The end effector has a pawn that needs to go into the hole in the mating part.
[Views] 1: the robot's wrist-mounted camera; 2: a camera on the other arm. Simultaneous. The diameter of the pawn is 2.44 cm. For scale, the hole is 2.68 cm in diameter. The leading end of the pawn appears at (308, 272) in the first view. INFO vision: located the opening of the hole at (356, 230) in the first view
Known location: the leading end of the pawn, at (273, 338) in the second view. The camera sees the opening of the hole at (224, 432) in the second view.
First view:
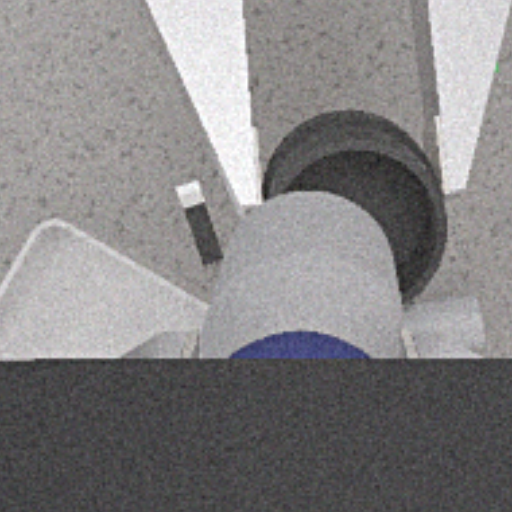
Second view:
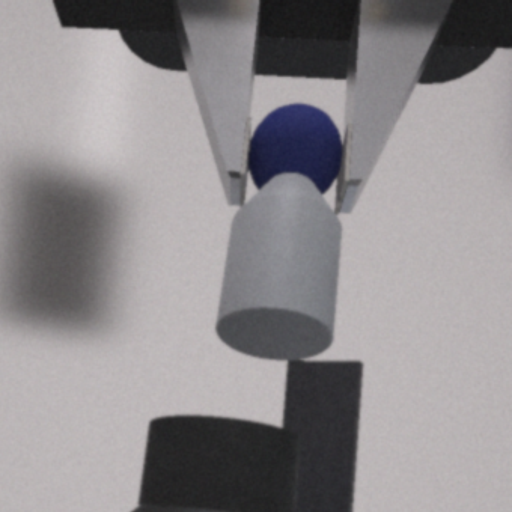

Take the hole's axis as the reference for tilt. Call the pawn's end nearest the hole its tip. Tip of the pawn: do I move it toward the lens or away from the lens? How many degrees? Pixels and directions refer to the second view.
Away from the lens, 4°

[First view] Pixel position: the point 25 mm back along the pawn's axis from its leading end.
(304, 349)

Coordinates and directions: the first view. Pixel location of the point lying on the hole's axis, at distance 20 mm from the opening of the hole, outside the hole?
(364, 264)

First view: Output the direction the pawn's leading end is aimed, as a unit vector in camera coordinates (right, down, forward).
[0.02, -0.22, 0.97]

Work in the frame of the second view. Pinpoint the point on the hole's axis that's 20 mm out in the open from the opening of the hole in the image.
(234, 337)

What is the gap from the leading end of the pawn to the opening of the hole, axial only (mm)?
21.0 mm

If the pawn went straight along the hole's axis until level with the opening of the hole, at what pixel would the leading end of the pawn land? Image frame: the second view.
(264, 437)

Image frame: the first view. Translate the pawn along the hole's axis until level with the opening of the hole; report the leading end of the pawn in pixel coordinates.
(307, 235)

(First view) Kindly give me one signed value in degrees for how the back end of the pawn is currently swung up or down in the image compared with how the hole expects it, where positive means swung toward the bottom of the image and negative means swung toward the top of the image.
+4°
